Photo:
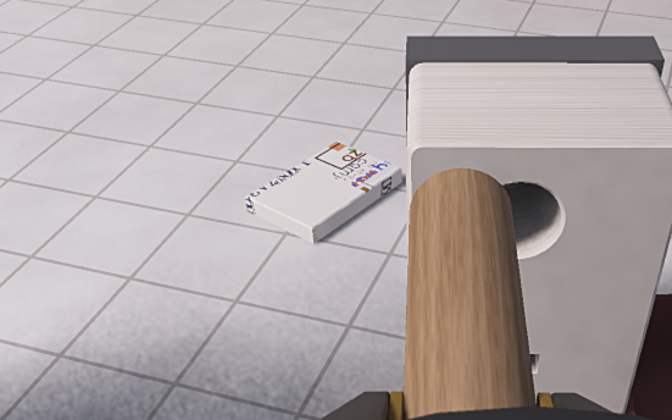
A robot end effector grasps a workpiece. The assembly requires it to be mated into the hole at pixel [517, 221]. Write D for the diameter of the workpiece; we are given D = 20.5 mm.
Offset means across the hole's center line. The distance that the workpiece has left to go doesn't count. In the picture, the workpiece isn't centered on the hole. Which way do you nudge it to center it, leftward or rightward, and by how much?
Rightward, 12 mm

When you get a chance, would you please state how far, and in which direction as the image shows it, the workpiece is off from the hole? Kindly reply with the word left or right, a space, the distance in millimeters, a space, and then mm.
left 12 mm

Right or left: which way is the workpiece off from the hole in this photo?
It's off to the left.

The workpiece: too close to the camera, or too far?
Too close

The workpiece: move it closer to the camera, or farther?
Farther

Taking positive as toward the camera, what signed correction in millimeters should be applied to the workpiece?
-23 mm
